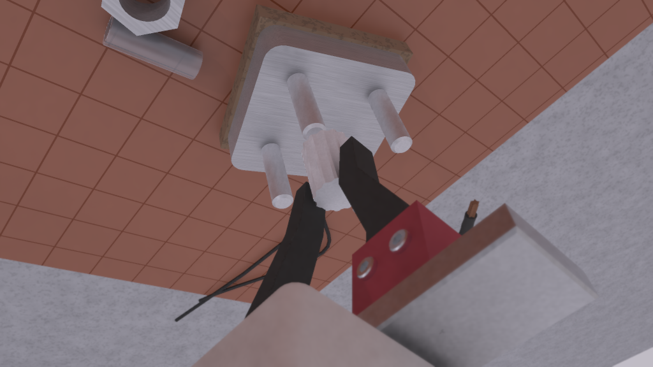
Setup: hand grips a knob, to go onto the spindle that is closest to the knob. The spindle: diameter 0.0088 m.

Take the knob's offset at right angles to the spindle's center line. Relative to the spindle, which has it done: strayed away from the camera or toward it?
toward
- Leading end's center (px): [325, 147]
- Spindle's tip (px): [315, 134]
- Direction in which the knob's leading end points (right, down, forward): [-0.21, -0.75, 0.63]
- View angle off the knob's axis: 47 degrees
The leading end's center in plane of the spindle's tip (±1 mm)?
No
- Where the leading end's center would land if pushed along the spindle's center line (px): [319, 130]
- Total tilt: 2 degrees
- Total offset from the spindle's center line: 2.3 mm
